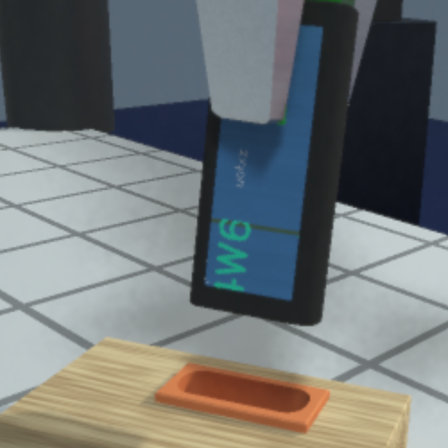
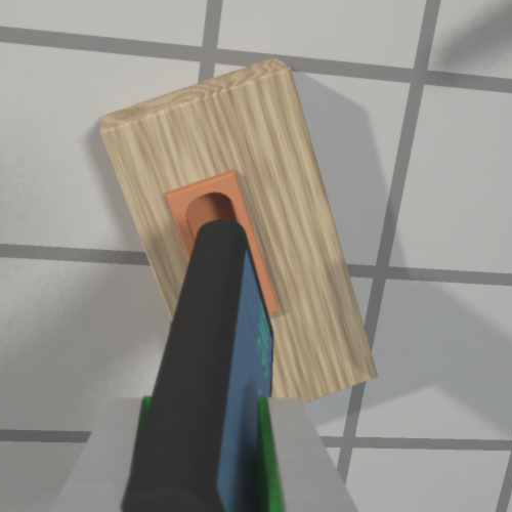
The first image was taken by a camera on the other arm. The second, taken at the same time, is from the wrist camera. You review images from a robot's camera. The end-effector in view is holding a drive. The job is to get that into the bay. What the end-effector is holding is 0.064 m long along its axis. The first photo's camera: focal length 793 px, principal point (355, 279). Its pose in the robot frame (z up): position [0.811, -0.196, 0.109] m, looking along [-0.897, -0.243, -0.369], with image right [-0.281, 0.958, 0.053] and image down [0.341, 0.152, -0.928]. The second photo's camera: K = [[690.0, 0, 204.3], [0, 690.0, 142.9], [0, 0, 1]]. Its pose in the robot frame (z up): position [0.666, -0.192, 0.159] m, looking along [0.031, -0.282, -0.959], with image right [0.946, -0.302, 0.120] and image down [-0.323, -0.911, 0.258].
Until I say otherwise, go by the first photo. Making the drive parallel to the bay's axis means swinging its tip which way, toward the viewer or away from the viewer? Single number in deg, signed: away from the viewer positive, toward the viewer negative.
13
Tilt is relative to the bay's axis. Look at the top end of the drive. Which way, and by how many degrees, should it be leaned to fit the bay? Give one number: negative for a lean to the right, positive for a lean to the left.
+6°
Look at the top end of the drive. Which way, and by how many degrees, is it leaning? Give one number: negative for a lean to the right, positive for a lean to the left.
-6°
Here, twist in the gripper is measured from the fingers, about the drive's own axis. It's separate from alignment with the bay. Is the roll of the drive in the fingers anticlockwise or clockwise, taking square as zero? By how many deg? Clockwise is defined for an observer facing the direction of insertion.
15 degrees anticlockwise
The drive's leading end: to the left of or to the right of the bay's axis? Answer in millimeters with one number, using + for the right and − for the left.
2.4
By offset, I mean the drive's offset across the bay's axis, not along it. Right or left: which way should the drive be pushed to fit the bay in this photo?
It should be pushed to the left.
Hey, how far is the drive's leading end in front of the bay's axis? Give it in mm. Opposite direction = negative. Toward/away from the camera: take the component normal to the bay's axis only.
1.1
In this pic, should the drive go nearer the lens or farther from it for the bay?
Farther
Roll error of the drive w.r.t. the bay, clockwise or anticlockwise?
clockwise
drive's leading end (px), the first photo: (254, 312)
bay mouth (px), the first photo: (243, 390)
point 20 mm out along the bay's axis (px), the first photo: (243, 309)
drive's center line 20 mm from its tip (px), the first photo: (264, 220)
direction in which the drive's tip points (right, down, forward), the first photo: [-0.12, 0.98, 0.14]
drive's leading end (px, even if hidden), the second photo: (236, 286)
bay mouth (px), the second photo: (224, 255)
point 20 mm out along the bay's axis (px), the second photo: (239, 298)
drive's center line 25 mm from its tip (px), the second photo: (224, 367)
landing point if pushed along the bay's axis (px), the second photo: (221, 245)
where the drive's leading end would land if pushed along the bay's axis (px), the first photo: (254, 393)
